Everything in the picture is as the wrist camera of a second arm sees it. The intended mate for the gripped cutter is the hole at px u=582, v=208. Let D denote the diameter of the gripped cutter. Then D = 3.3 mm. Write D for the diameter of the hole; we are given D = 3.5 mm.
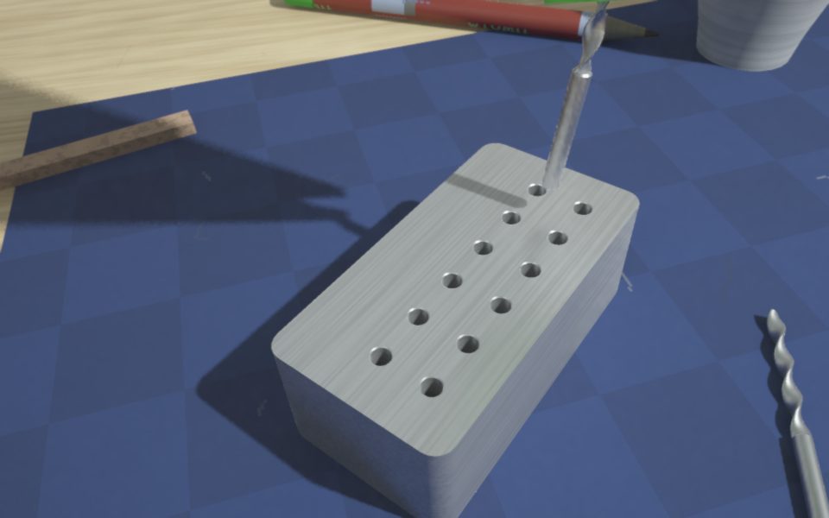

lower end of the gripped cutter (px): [549, 185]
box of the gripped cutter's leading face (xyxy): [541, 180, 558, 191]
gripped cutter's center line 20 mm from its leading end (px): [577, 89]
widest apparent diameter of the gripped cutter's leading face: 18 px
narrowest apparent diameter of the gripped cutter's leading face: 10 px
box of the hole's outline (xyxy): [573, 202, 591, 214]
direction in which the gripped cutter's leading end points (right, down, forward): [-0.08, 0.71, 0.70]
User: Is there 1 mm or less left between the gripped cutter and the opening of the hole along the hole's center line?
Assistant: no
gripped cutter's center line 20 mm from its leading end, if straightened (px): [562, 90]
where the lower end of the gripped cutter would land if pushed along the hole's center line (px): [546, 211]
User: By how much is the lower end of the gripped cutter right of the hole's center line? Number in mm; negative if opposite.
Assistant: -7
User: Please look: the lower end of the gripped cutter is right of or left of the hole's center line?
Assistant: left
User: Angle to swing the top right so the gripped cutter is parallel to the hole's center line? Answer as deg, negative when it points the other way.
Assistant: -7
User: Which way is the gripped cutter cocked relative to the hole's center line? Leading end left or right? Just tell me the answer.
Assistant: left
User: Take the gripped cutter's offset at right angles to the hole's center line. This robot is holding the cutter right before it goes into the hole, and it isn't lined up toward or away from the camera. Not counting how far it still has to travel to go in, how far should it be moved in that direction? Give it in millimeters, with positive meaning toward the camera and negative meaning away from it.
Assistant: -2 mm
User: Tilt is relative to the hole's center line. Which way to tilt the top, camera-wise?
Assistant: Toward the camera.
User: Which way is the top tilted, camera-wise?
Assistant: Away from the camera.
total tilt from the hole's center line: 7°
